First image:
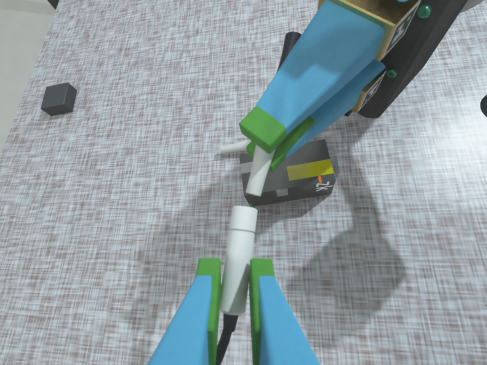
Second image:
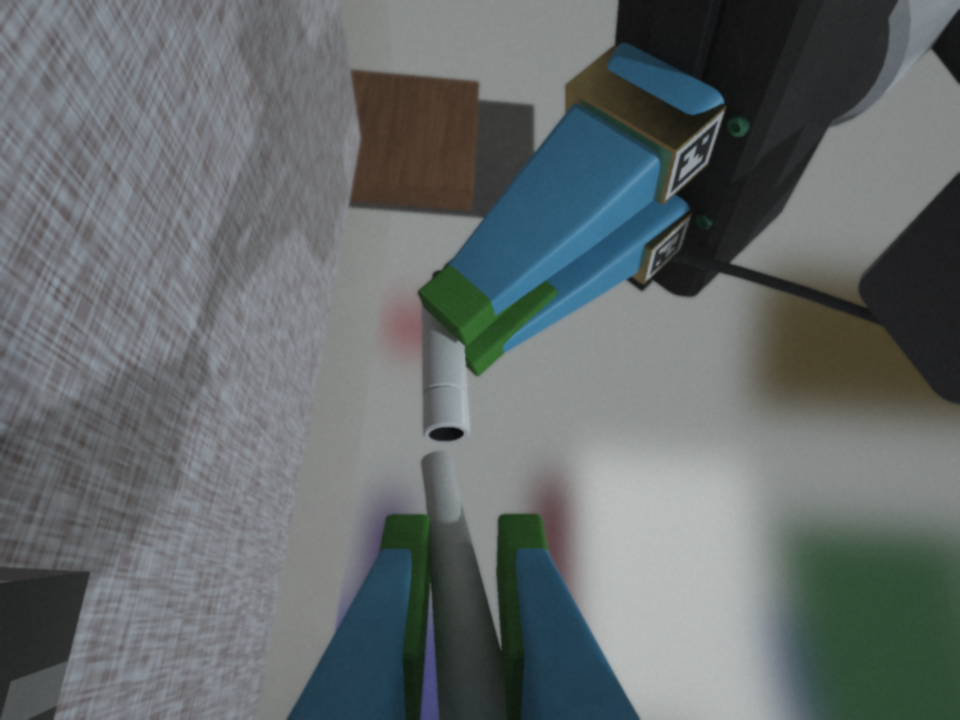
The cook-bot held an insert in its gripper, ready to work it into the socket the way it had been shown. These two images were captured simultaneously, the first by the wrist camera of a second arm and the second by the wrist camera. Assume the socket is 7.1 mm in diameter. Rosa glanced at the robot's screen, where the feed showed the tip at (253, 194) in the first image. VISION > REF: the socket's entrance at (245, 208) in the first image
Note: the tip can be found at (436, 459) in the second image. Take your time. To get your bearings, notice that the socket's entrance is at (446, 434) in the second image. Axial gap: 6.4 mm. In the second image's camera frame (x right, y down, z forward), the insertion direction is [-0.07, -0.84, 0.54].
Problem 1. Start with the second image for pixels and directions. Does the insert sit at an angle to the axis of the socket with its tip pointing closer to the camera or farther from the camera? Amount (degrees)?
9° farther
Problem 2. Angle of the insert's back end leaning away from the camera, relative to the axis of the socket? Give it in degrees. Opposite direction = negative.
-9
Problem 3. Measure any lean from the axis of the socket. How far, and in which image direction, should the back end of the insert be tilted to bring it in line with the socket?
7° to the left
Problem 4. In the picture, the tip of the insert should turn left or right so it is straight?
right
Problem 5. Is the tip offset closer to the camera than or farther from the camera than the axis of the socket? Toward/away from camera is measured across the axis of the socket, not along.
closer
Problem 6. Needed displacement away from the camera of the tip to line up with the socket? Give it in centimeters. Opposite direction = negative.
0.2
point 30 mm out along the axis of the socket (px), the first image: (254, 139)
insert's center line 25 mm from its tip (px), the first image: (268, 137)
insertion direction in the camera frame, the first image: [-0.14, 0.96, -0.25]
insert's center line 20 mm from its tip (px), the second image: (451, 554)
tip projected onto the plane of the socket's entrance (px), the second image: (435, 430)
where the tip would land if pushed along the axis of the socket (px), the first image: (251, 209)
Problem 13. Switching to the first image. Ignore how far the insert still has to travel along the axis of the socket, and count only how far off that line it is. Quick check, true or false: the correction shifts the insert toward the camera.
True
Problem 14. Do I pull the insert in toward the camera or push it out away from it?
Pull it in toward the camera, 2 mm.
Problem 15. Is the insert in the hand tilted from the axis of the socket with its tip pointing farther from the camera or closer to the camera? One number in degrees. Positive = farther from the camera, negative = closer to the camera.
8
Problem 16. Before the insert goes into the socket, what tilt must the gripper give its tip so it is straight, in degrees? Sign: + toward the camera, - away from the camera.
+8°
